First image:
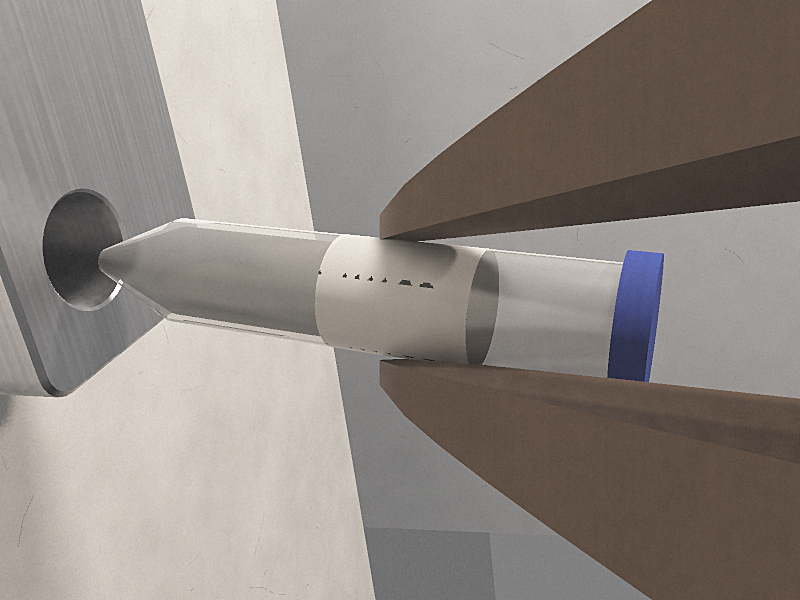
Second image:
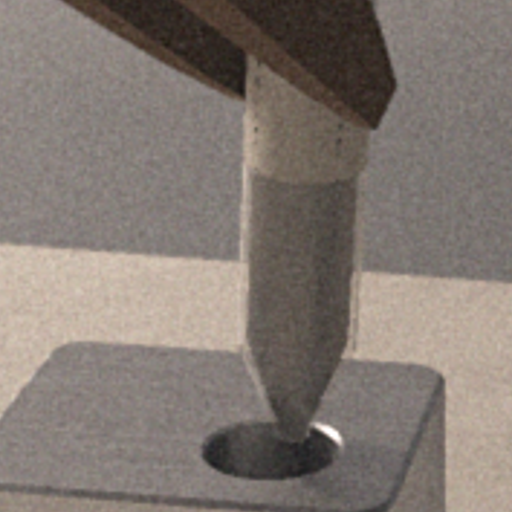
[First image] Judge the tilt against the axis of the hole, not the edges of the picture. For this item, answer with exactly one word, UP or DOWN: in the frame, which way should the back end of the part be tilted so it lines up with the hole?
UP
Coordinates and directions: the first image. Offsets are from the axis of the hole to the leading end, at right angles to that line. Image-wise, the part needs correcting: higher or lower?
Higher
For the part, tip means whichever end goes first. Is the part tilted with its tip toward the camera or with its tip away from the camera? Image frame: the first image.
It's tilted 3° with its tip away from the camera.
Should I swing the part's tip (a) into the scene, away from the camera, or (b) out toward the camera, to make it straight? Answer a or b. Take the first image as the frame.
b
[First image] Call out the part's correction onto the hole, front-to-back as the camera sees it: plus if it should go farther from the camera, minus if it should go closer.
-4 mm
